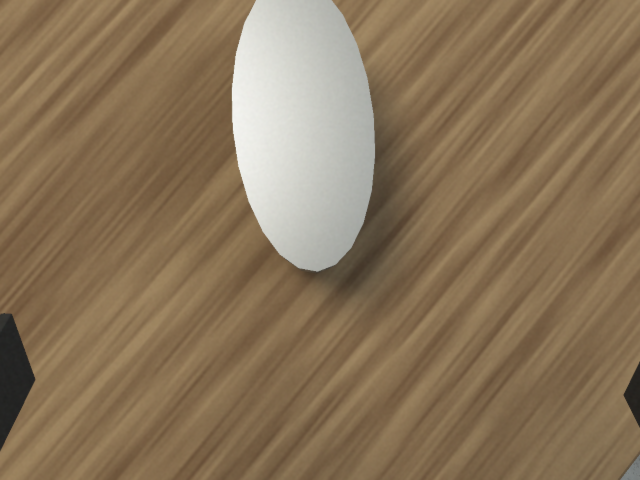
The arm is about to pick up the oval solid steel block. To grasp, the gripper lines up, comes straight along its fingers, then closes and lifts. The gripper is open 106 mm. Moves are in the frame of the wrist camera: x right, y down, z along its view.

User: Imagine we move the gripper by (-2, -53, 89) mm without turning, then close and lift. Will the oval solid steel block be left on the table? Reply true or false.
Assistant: false
